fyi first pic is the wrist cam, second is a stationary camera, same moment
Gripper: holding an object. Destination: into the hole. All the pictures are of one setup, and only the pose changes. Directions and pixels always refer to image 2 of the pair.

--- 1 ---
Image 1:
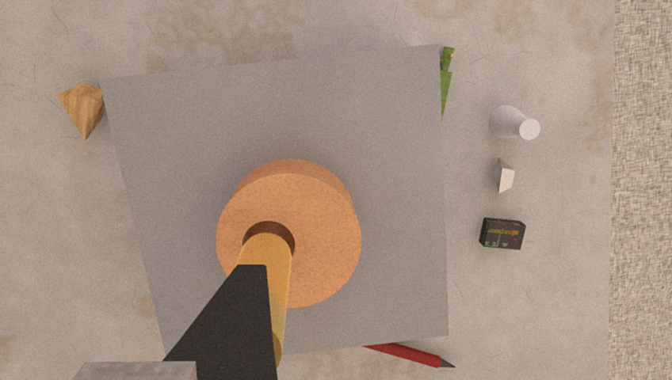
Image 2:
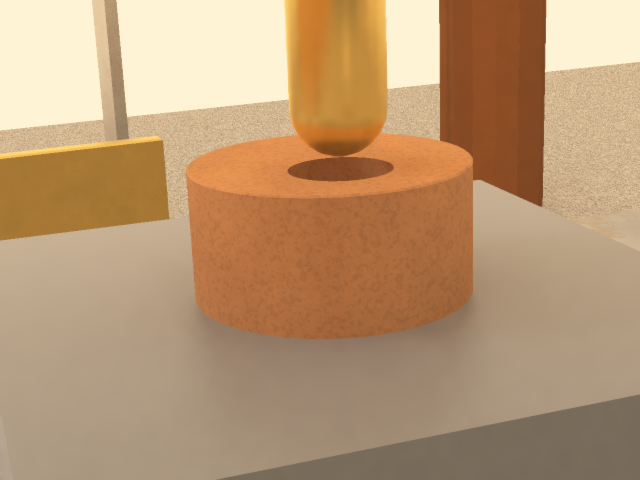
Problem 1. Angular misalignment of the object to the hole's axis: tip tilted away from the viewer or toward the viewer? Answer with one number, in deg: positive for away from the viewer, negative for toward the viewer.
0.0
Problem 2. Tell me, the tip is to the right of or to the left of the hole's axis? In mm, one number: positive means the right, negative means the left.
0.0
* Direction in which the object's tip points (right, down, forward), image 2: [0.04, 0.96, 0.29]

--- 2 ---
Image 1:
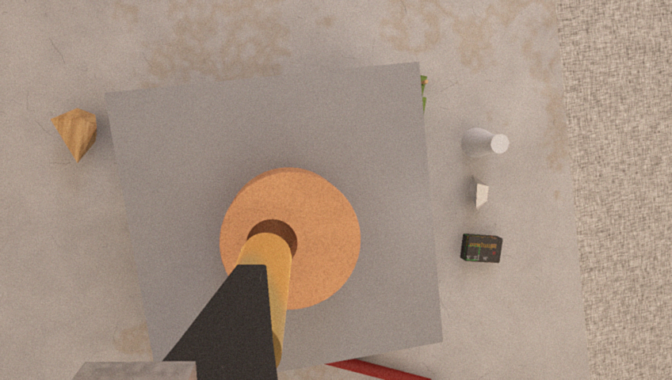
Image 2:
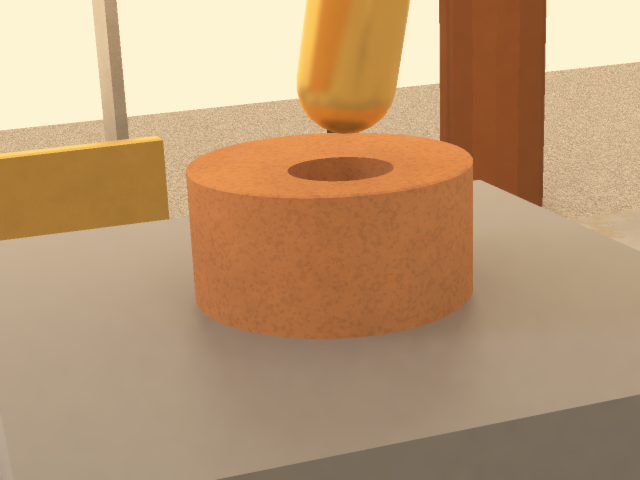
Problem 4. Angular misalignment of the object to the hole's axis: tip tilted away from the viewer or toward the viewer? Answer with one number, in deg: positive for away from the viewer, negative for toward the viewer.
3.1
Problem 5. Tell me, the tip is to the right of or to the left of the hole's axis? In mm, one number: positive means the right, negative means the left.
0.0
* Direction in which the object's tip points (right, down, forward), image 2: [-0.13, 0.93, 0.34]

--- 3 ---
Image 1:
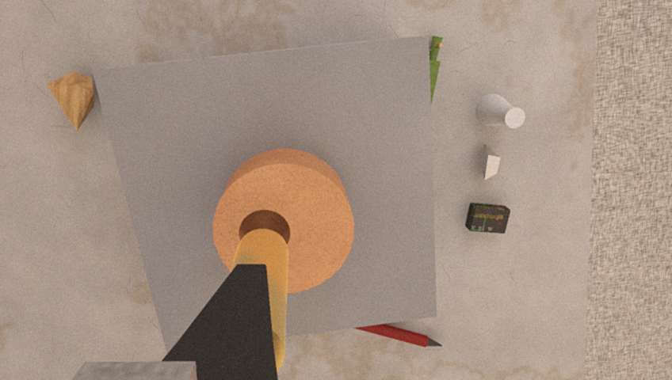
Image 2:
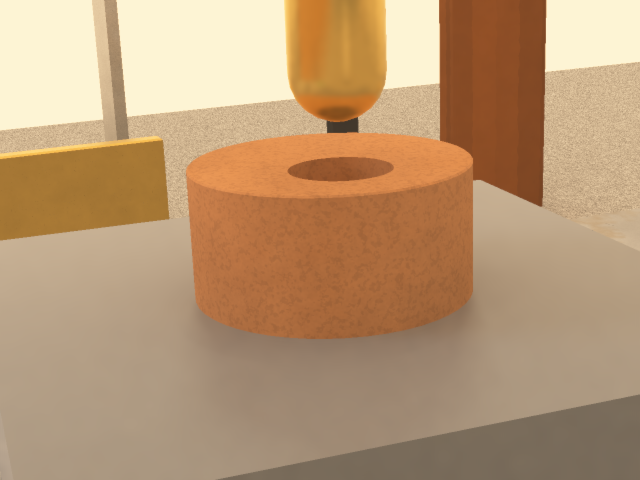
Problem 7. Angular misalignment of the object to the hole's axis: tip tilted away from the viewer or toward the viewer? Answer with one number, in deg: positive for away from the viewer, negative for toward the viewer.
0.0
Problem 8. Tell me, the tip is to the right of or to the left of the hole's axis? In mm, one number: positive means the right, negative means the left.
-0.1
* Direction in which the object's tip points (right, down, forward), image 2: [0.04, 0.96, 0.29]

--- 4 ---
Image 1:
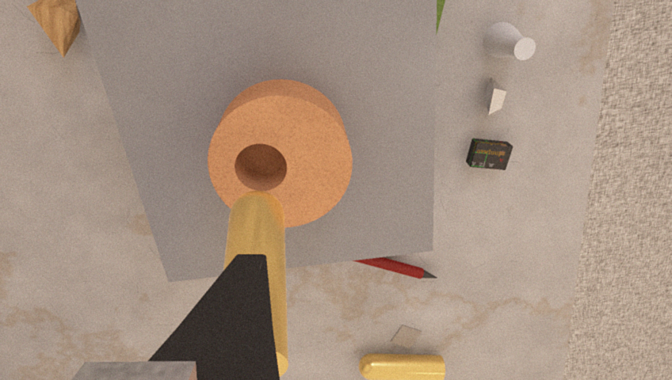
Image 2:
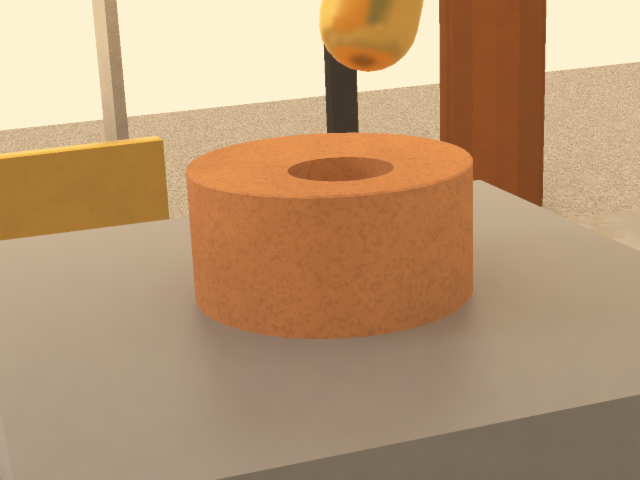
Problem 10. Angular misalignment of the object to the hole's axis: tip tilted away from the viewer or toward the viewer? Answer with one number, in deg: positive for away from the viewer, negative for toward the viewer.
-5.5
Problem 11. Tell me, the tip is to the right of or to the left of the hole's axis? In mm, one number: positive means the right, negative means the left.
5.0
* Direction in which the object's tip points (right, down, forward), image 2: [-0.18, 0.96, 0.20]
